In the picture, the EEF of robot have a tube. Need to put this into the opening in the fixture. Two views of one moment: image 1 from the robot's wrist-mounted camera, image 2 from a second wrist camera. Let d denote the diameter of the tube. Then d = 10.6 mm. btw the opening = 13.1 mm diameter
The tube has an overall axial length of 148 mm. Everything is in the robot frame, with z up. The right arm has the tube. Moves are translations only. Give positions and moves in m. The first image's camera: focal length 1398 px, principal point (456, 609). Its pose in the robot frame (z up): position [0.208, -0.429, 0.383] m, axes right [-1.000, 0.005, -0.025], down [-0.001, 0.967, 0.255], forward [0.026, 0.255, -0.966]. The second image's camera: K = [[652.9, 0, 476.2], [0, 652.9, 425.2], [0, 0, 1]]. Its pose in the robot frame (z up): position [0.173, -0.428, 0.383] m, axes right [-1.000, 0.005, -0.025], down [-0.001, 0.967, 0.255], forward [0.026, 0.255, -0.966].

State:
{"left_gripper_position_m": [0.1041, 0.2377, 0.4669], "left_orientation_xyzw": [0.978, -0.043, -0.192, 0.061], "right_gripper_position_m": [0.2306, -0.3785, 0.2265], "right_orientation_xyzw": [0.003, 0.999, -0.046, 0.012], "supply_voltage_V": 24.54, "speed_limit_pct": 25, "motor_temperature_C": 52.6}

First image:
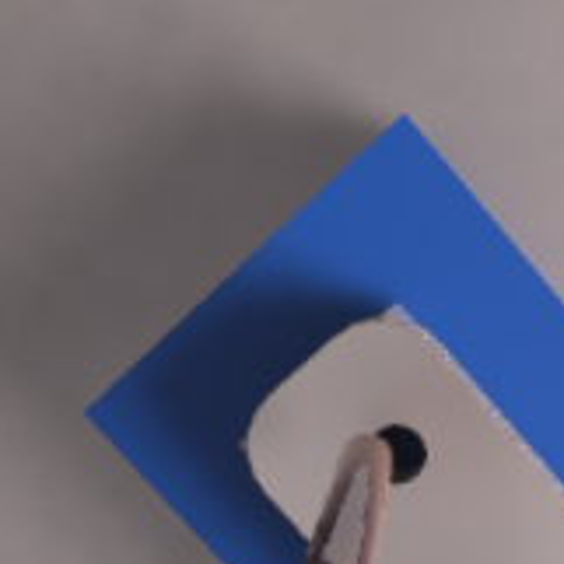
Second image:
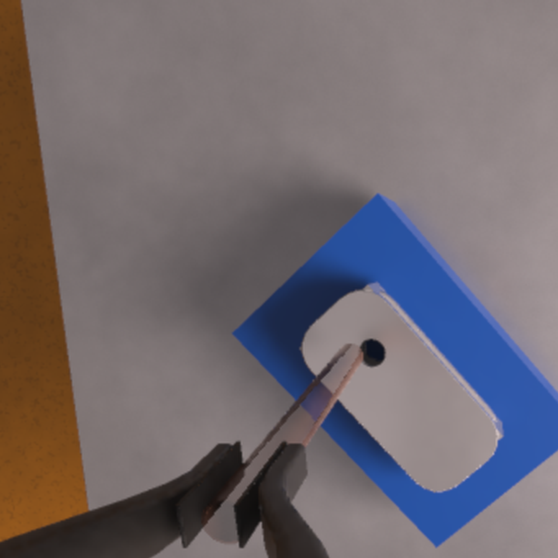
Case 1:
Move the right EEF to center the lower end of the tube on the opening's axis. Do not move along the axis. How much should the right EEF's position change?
[-0.0046, 0.0023, 0.0000]
